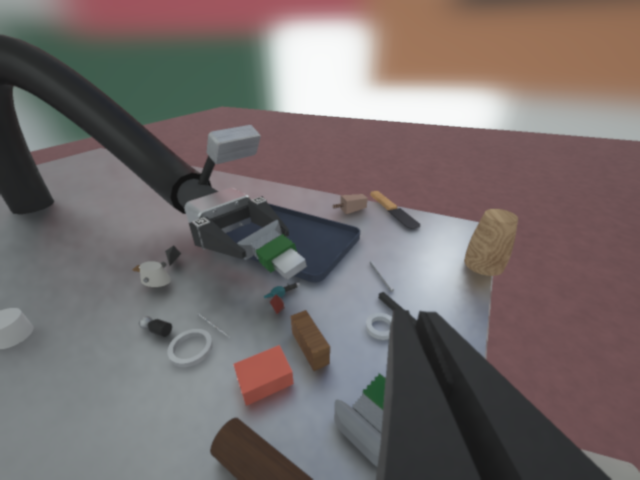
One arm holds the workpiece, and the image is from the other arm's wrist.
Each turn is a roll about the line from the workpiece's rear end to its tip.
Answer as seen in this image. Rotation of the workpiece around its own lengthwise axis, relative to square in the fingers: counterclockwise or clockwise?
Counterclockwise

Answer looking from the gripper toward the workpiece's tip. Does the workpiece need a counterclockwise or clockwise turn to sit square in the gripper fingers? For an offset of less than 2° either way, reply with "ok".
Counterclockwise

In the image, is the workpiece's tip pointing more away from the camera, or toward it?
Toward
